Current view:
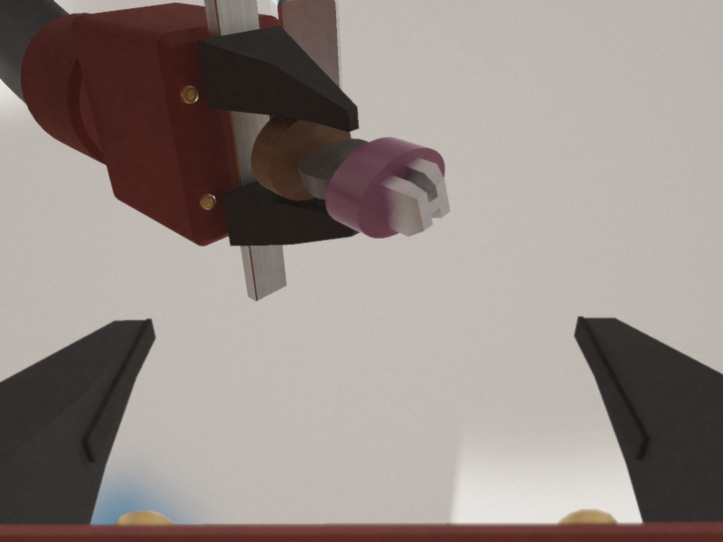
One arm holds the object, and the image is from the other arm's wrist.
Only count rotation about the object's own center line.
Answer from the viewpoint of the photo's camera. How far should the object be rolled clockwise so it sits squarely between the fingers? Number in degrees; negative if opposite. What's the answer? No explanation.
+14

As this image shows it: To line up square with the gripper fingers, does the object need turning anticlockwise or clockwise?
clockwise

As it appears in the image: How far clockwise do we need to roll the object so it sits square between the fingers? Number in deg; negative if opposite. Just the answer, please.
+14
